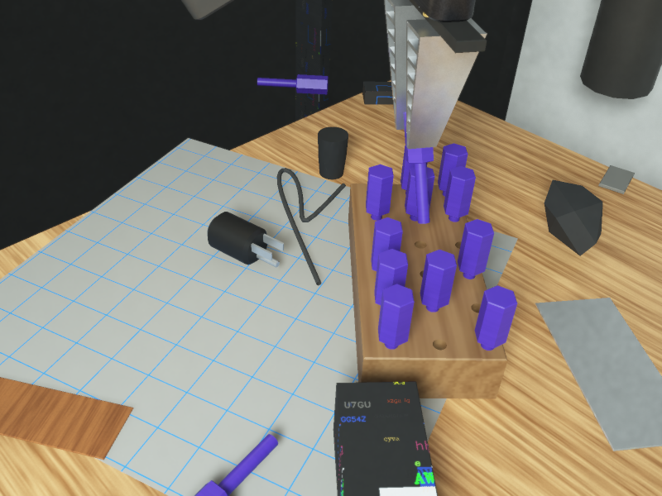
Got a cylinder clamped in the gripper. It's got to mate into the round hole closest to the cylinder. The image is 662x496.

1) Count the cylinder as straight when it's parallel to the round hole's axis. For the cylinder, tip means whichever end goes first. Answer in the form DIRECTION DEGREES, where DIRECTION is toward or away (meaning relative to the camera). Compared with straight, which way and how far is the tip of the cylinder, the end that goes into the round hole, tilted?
toward 22
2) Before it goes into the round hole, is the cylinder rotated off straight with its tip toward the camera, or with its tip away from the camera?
It's rotated with its tip toward the camera.
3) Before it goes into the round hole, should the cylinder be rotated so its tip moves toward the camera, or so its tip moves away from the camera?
It should be rotated so its tip moves away from the camera.
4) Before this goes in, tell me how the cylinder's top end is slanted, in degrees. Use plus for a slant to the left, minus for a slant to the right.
+12°
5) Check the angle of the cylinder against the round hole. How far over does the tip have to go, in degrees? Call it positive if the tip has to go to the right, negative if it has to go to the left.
-12°
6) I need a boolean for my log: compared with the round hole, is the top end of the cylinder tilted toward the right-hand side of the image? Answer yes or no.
no
